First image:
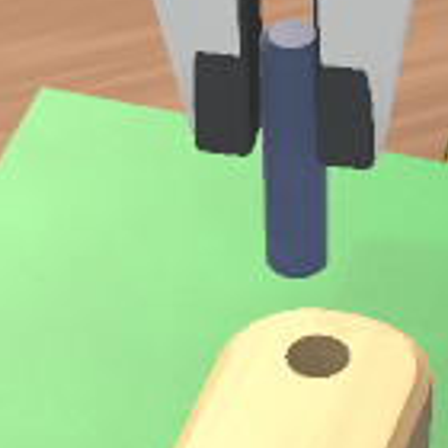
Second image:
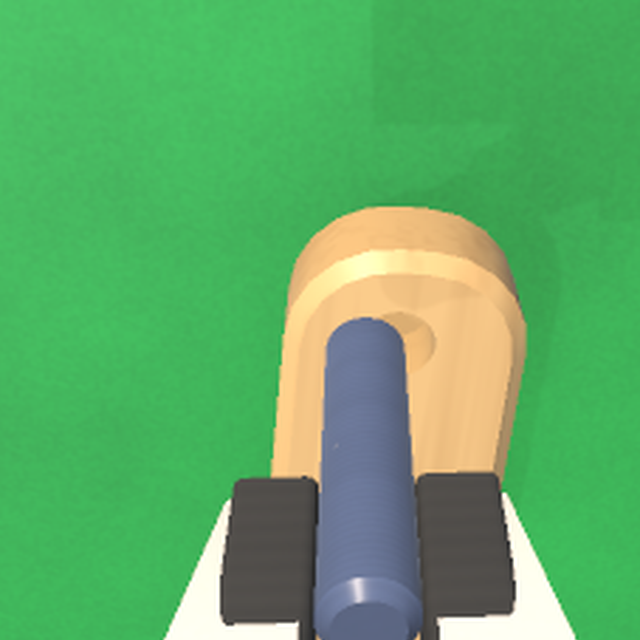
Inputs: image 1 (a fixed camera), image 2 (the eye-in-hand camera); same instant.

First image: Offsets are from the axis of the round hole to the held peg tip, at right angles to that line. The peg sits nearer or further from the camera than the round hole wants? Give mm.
Further, 6 mm.

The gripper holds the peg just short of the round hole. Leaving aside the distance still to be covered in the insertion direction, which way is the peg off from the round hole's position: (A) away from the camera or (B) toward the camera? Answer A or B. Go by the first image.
A

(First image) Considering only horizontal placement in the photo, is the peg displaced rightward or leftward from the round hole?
It's displaced leftward.

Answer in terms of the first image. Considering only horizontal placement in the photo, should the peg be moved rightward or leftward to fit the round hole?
It should be moved rightward.
